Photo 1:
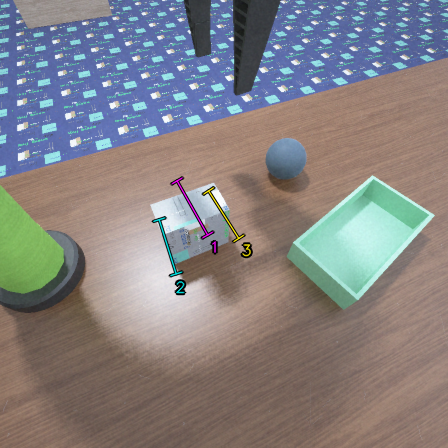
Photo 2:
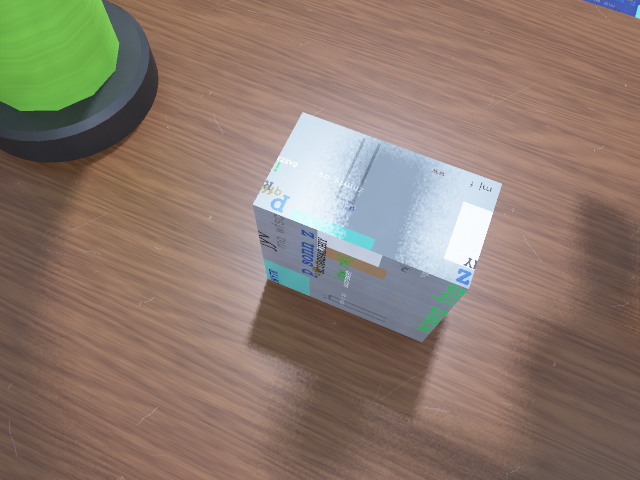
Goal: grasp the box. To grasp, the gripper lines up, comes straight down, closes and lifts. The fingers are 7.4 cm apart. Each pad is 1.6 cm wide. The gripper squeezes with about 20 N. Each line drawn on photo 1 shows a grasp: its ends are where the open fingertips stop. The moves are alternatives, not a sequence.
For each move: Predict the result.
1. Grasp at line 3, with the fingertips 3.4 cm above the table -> It's held firmly, and lifts cleanly.
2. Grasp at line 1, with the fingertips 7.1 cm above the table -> The fingers miss it, and close on air.
